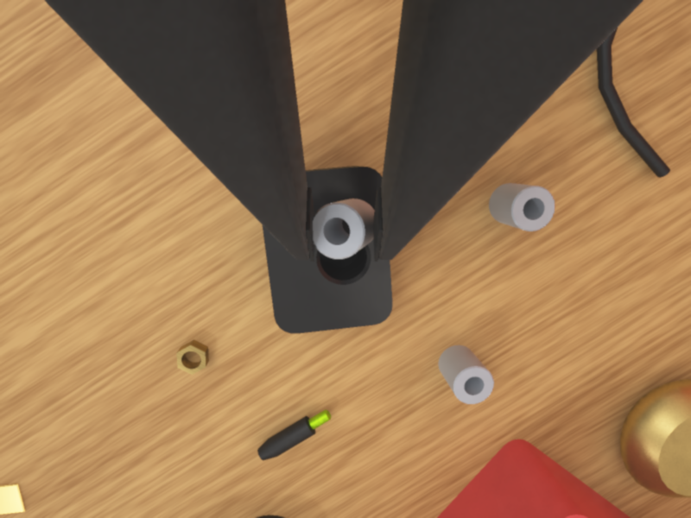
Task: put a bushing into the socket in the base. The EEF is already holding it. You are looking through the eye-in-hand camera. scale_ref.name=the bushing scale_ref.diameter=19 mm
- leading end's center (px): (353, 223)
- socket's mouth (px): (343, 258)
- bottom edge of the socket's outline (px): (343, 281)
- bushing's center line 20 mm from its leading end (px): (339, 230)
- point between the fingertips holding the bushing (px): (344, 241)
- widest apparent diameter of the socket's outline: 48 px
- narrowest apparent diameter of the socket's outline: 46 px
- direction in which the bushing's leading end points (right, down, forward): [0.26, -0.19, 0.95]
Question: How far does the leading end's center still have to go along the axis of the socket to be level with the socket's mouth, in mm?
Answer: Can't tell exactly from nearly end-on: about 0 to 18 mm. A look from the side would settle it.
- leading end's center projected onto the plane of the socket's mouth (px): (352, 221)
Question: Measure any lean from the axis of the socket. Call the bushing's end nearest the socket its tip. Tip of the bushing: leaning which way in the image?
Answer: Right
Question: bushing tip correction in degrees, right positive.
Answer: -20.0
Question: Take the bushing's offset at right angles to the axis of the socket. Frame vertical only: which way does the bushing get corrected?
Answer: Toward the bottom
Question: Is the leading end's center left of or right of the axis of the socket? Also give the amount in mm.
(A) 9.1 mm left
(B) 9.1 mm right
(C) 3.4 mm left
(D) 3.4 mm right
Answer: D
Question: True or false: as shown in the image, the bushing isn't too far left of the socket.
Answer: True
